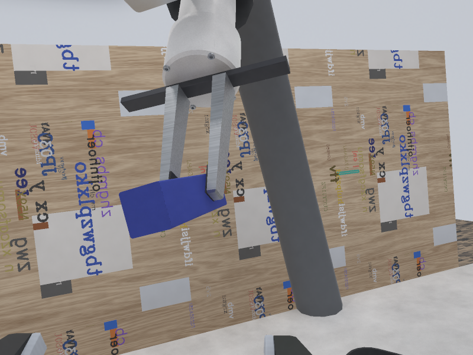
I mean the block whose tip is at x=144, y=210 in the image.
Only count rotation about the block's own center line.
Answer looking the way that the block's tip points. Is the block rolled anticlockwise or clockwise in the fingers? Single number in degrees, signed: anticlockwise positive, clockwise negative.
-6
